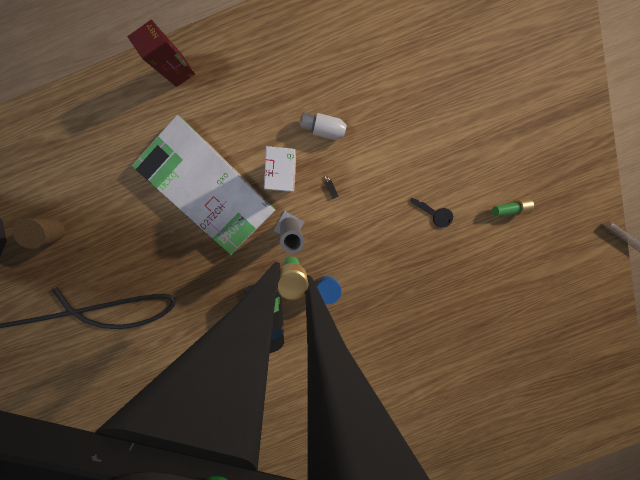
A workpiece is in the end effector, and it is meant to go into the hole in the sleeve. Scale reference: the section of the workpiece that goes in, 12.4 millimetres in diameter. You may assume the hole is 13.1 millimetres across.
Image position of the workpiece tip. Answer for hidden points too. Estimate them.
[291, 264]
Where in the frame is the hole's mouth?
[292, 242]
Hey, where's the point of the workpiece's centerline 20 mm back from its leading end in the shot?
[291, 275]
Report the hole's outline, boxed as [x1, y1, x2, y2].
[283, 234, 300, 250]
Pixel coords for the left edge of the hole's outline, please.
[283, 242]
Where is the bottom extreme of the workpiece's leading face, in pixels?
[291, 271]
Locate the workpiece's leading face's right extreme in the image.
[299, 263]
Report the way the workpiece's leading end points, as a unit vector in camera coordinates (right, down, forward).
[-0.11, -0.26, 0.96]
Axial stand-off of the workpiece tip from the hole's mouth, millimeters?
Can't tell exactly when looking along the axis: about 24 to 46 mm. A look from the side would settle it.
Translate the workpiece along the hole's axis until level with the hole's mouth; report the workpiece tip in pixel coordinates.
[289, 250]
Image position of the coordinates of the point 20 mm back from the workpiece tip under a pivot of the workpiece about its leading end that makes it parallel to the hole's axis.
[292, 274]
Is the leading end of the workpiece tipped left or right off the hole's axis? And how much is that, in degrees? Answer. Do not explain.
1° right
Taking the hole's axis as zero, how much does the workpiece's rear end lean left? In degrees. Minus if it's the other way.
1
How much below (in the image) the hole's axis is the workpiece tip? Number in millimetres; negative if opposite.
6.4
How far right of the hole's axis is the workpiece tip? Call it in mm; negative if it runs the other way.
-2.5
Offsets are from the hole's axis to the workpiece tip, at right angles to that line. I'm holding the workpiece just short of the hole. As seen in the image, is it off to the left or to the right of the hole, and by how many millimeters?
To the left, 2.5 mm
